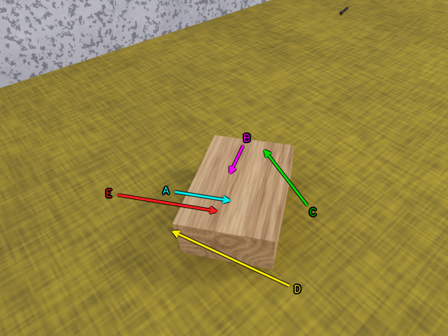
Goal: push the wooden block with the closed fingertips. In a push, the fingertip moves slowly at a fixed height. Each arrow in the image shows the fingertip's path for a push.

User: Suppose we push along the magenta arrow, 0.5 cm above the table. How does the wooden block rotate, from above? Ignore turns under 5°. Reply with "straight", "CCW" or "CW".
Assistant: CCW
